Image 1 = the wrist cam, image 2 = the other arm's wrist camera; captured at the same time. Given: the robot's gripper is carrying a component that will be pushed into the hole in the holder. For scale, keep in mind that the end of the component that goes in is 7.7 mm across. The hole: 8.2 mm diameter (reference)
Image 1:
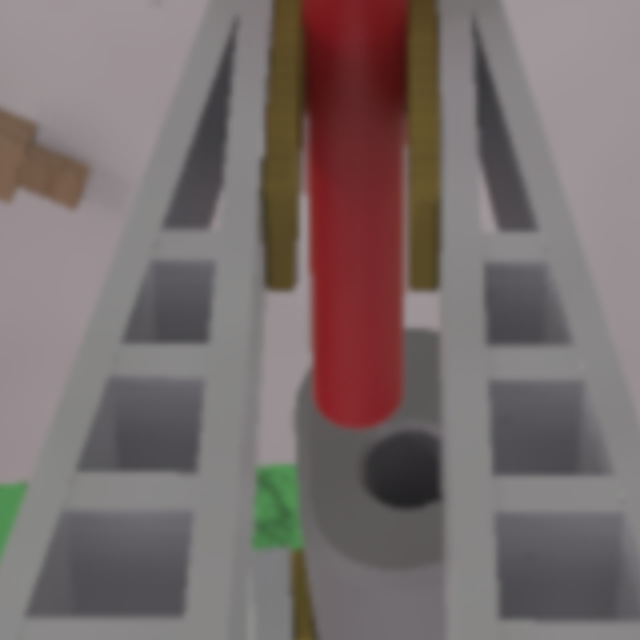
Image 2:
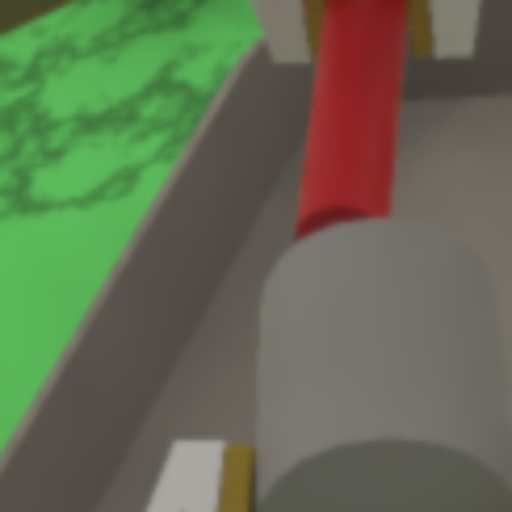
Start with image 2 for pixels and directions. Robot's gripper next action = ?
Swing the component's back end 5 degrees left and 3 degrees away from the camera, pivoting on its tip. Shift the component 3.6 mm right. Then push it straight in.
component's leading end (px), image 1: [357, 390]
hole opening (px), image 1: [409, 464]
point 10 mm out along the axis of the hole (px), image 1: [401, 388]
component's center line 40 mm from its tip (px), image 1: [355, 47]
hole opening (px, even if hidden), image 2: [388, 326]
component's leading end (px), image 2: [341, 242]
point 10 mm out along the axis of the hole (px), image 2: [385, 248]
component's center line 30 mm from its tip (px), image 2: [364, 30]
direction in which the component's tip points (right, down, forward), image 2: [-0.04, 0.64, -0.77]
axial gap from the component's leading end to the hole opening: 10.6 mm
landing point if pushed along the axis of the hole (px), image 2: [342, 325]
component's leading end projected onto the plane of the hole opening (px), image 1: [368, 471]
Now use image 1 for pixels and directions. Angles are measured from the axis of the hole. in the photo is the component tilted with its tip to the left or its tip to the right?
left
